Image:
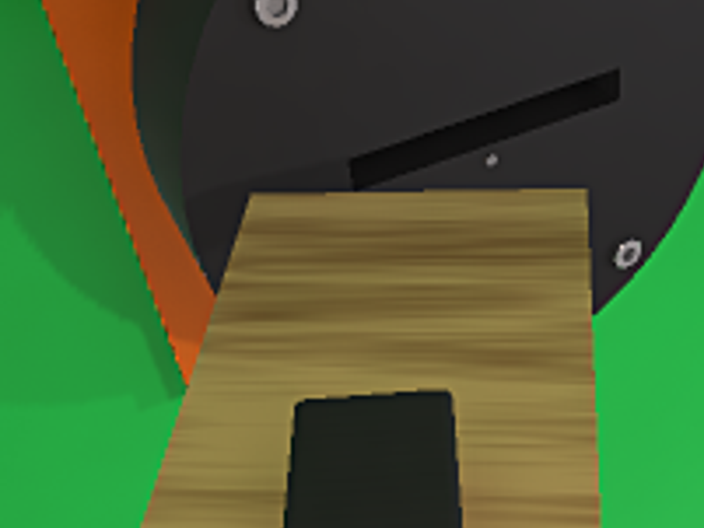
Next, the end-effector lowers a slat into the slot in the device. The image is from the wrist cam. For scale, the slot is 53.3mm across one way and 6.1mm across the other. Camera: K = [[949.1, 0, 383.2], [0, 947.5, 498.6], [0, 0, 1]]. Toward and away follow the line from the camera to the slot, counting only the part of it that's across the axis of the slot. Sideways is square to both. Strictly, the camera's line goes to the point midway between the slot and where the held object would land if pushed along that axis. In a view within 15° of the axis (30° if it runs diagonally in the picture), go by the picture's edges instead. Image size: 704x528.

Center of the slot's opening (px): (489, 128)
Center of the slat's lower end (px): (415, 205)
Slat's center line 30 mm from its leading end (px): (397, 333)
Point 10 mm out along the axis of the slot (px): (516, 152)
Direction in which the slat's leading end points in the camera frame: [0.11, -0.78, 0.62]
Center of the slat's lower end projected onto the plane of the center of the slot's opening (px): (369, 155)
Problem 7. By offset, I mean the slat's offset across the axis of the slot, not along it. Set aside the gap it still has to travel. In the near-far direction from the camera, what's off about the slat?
It's too near the camera.
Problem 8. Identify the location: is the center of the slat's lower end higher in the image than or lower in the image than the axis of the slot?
Lower
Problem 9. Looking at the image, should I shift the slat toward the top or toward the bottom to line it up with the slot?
Shift it toward the top of the image.
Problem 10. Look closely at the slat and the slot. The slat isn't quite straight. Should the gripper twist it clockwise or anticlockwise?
anticlockwise
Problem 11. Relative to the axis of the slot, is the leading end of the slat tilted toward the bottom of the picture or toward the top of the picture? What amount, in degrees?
Up, 26°
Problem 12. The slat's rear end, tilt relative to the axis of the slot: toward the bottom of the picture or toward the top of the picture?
Down
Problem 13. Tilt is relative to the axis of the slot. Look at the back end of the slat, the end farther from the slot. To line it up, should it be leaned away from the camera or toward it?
Away
